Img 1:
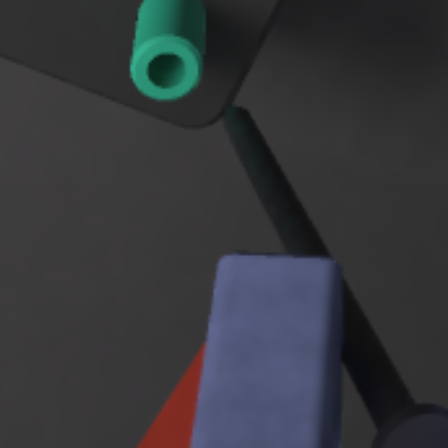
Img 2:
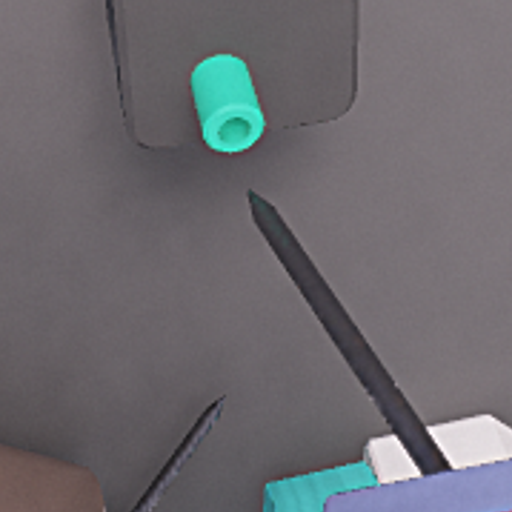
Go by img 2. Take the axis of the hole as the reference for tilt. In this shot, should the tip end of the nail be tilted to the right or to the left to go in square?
It should be tilted to the right.
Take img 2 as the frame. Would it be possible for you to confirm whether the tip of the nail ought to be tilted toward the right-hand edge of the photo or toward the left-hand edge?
It ought to be tilted toward the right-hand edge.
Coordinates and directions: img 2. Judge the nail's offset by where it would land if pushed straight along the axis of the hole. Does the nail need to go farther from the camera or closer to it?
Closer to the camera, by 5 mm.
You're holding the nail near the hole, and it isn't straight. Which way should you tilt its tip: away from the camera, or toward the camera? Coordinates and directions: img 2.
away
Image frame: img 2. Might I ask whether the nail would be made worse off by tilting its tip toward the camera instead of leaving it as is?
Yes
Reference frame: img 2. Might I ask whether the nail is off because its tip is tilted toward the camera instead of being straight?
Yes
